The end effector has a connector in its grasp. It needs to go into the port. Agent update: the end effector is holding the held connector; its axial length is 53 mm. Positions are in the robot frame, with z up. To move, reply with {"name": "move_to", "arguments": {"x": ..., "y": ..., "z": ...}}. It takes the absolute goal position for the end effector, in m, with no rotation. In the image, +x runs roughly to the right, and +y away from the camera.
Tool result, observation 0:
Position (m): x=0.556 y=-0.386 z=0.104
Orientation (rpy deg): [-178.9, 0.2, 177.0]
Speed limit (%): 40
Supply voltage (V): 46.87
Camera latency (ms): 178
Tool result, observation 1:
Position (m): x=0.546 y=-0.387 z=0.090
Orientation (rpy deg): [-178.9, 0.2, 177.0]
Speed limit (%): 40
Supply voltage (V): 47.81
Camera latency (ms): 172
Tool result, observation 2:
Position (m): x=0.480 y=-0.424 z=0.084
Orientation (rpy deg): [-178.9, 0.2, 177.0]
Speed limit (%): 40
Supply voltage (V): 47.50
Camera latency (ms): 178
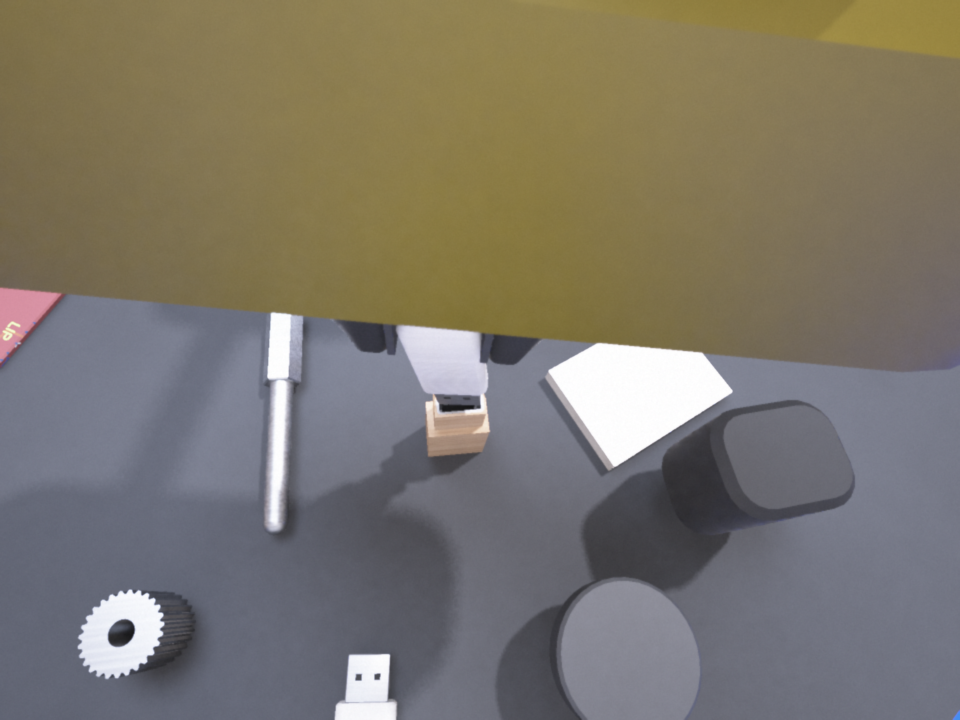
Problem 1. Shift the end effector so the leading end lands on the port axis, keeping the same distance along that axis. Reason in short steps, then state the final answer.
Now at x=0.480 y=-0.424 z=0.084
Move by x=0.000 y=0.001 z=0.000
x: 0.480 + 0.000 = 0.480
y: -0.424 + 0.001 = -0.423
z: 0.084 + 0.000 = 0.084
Answer: {"name": "move_to", "arguments": {"x": 0.480, "y": -0.423, "z": 0.084}}
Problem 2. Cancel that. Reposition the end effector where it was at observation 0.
{"name": "move_to", "arguments": {"x": 0.556, "y": -0.386, "z": 0.104}}
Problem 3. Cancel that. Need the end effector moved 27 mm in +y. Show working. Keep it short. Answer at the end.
Now at x=0.480 y=-0.424 z=0.084
Move by x=0.000 y=0.027 z=0.000
x: 0.480 + 0.000 = 0.480
y: -0.424 + 0.027 = -0.397
z: 0.084 + 0.000 = 0.084
Answer: {"name": "move_to", "arguments": {"x": 0.480, "y": -0.397, "z": 0.084}}
